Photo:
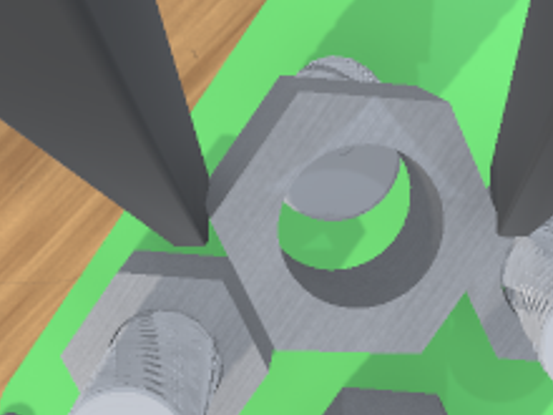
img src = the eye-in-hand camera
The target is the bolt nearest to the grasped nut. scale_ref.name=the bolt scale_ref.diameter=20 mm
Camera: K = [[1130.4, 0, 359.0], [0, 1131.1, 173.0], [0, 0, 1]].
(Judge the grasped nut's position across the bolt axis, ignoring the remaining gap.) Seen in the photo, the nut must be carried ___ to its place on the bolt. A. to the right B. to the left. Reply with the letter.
B
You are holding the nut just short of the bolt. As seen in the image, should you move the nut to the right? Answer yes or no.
No
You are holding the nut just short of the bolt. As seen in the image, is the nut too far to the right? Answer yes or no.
Yes
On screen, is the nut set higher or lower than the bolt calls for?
lower
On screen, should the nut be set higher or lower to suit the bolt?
higher
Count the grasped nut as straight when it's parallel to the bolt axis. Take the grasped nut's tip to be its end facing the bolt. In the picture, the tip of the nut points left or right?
left
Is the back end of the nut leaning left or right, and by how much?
Right, 11°
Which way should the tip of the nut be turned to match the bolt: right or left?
Right
